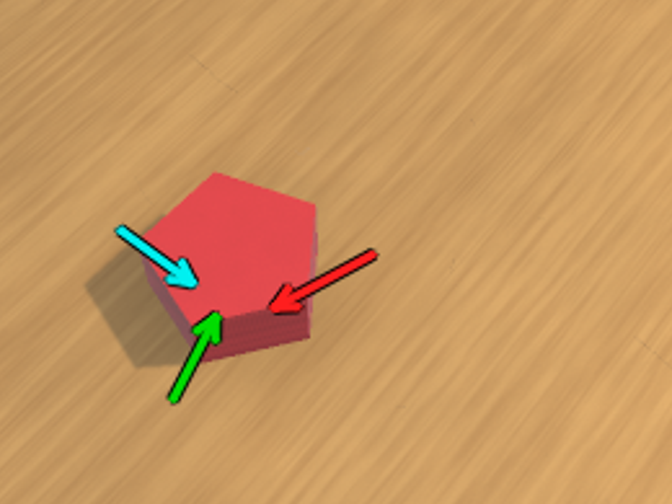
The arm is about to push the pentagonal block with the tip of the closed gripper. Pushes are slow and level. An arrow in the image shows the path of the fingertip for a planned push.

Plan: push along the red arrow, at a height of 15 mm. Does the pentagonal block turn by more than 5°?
Yes
